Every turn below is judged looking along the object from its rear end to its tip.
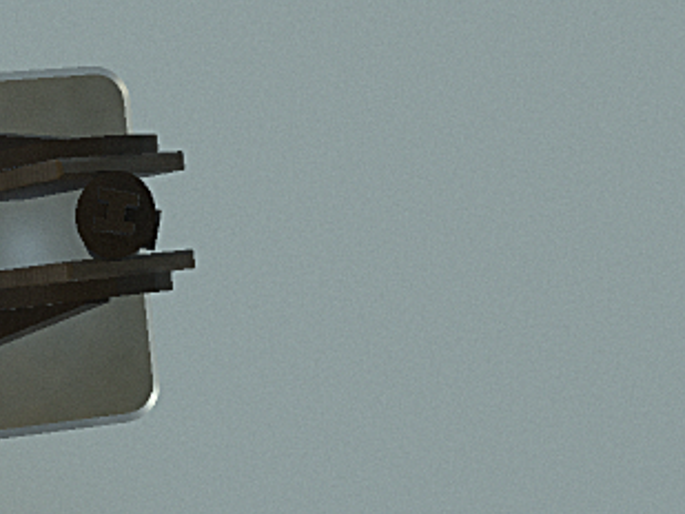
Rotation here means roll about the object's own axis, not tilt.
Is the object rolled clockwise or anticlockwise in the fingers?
Anticlockwise
